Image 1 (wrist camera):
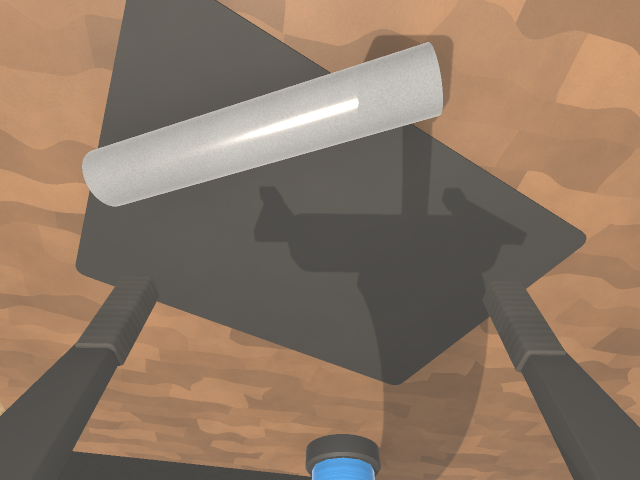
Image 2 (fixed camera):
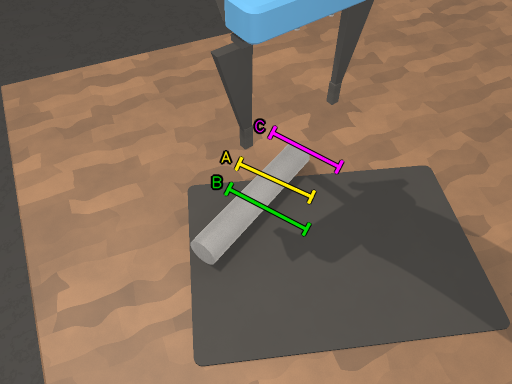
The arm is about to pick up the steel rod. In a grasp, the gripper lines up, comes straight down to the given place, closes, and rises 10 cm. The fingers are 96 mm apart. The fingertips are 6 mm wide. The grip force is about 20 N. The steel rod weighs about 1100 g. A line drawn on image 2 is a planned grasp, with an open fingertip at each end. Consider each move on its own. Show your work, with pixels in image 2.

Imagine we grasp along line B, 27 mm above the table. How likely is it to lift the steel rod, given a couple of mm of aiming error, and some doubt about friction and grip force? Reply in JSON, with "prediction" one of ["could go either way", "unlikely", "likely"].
Open fingertips: (228, 188) and (306, 229)
Way in: clear.
The fingers overlap it by 5 mm from their tips.
They only catch its edge, so the first finger pushes it aside.
Answer: {"prediction": "unlikely"}

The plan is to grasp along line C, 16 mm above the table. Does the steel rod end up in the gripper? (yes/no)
Open fingertips: (272, 132) and (339, 166)
Way in: clear.
Between the pads: nothing. They close 6 mm to the side of it.
Answer: no
